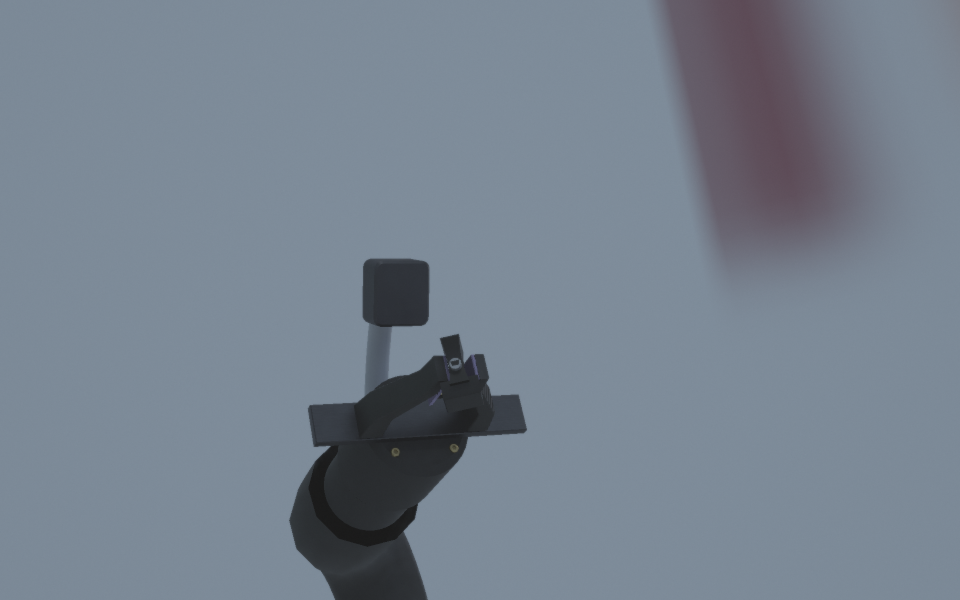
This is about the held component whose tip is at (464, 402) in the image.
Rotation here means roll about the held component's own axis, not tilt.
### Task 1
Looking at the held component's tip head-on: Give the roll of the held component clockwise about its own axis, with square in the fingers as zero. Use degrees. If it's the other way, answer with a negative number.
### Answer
-26

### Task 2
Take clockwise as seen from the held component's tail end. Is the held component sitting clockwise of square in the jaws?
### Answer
yes
